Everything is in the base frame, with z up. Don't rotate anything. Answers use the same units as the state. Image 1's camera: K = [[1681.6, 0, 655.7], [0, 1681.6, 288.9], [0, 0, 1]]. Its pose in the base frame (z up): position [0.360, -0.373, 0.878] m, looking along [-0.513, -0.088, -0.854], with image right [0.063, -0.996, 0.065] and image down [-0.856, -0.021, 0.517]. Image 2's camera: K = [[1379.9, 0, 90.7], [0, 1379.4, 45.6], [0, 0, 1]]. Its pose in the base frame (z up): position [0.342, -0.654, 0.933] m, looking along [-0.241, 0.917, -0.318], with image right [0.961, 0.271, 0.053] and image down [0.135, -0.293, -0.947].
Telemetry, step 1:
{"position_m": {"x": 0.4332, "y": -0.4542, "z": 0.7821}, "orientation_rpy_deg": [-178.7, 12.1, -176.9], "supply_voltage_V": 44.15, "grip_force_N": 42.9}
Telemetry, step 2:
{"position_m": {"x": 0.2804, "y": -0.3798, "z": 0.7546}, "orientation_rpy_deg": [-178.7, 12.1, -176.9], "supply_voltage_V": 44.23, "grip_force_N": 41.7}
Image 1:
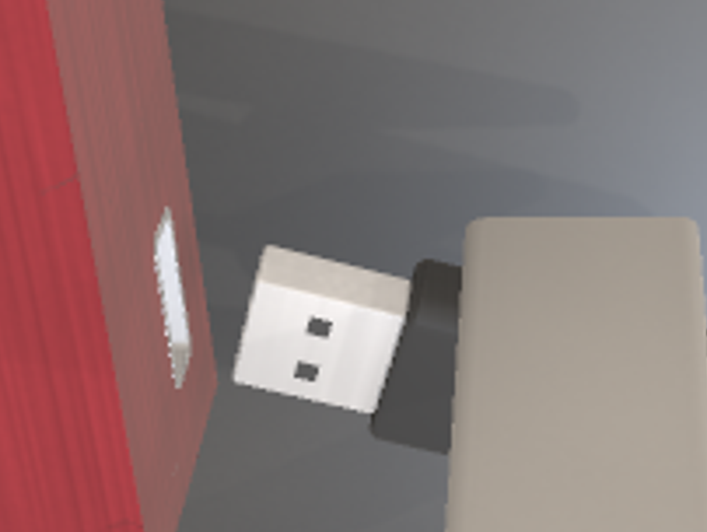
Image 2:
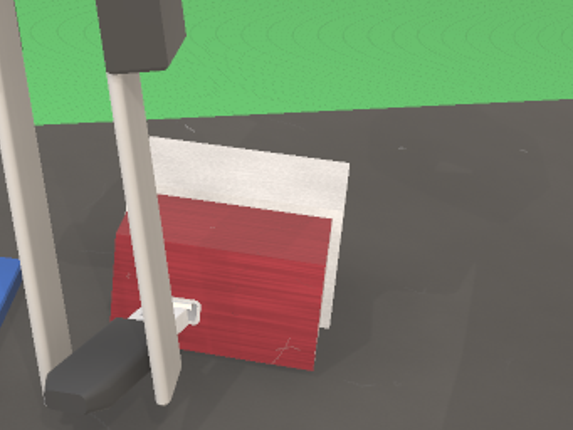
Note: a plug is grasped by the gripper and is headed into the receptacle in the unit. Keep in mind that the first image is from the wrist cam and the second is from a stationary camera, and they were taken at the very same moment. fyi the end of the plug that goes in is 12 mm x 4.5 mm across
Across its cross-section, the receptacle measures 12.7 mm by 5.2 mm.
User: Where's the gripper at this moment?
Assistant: {"x": 0.2804, "y": -0.3798, "z": 0.7546}

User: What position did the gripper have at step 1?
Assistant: {"x": 0.4332, "y": -0.4542, "z": 0.7821}
